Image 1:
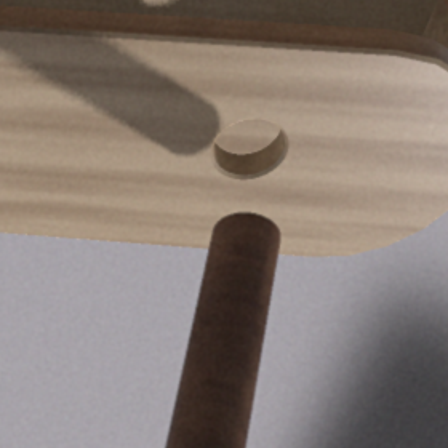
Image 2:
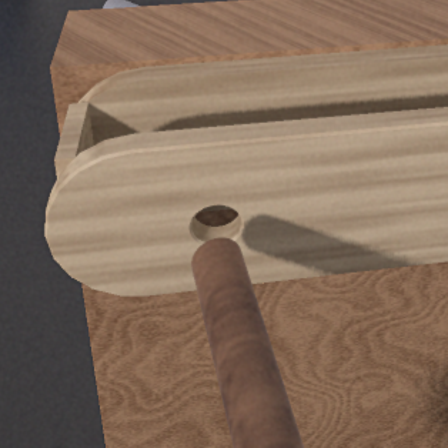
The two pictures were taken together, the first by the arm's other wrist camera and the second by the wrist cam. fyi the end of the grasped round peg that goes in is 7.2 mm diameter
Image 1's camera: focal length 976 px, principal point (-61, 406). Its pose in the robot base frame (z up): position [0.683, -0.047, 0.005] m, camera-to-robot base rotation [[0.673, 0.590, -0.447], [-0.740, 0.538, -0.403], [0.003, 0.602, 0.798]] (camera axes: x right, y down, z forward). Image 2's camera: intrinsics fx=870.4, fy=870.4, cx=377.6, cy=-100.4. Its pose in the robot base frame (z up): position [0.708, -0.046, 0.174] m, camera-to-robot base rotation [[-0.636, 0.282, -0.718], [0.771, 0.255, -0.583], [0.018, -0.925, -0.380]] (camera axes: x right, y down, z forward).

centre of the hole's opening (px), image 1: (249, 149)
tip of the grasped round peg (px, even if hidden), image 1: (247, 230)
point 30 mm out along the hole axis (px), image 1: (272, 353)
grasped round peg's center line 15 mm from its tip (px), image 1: (226, 337)
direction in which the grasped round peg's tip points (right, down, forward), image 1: [0.30, -0.81, 0.50]
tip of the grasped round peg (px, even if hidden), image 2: (215, 255)
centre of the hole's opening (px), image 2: (216, 226)
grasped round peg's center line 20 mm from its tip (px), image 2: (244, 359)
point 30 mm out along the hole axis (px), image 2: (215, 399)
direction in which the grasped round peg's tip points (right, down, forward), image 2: [-0.35, -0.28, 0.90]
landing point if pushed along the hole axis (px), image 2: (215, 209)
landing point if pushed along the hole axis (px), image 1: (241, 173)

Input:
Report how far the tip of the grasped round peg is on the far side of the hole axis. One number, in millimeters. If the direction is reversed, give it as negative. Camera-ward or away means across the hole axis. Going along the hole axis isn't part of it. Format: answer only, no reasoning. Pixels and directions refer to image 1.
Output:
3.2

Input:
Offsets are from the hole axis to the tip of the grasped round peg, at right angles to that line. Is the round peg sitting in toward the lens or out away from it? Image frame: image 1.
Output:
out

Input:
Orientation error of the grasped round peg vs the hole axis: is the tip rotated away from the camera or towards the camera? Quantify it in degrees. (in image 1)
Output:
1° towards

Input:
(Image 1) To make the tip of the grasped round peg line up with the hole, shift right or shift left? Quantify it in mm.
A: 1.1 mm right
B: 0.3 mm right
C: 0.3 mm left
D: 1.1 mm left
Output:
A

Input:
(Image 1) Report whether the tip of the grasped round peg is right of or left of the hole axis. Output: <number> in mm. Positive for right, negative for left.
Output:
-1.1

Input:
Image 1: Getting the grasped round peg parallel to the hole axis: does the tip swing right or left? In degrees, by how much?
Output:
12° left

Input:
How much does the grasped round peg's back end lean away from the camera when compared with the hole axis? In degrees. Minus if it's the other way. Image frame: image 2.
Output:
-6

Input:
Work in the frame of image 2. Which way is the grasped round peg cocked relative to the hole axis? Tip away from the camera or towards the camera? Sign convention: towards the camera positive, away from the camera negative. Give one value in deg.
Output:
-6

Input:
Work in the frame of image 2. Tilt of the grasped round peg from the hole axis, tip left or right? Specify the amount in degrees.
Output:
10° left
